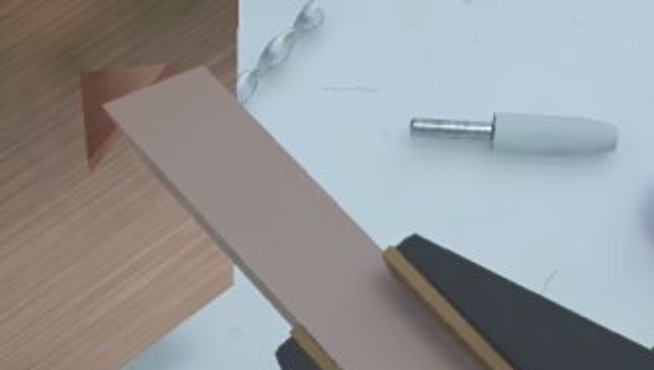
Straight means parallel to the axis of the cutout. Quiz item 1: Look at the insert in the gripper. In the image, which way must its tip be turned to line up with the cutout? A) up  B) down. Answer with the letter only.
B
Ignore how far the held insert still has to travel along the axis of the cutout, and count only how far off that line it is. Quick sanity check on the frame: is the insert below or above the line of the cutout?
Above
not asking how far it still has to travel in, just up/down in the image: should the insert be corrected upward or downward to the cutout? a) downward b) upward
a
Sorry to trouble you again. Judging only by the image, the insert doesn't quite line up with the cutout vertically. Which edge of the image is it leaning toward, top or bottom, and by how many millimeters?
Top, 2.2 mm
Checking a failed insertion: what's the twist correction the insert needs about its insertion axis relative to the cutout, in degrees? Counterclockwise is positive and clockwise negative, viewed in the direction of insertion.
-21.5°
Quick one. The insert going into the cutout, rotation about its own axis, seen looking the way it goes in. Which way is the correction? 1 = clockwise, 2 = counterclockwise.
1
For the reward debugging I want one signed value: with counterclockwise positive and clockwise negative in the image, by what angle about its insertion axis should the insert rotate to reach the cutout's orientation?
-21.5°
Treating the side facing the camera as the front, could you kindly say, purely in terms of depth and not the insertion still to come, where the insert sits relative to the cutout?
In front of it
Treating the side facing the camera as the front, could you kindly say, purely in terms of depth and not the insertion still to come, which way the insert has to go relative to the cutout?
Toward the back
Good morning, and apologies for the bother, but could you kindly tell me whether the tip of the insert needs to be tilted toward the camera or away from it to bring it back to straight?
Toward
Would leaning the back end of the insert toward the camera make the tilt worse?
Yes
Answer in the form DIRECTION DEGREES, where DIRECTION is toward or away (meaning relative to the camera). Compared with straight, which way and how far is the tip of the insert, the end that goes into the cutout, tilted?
away 3.0
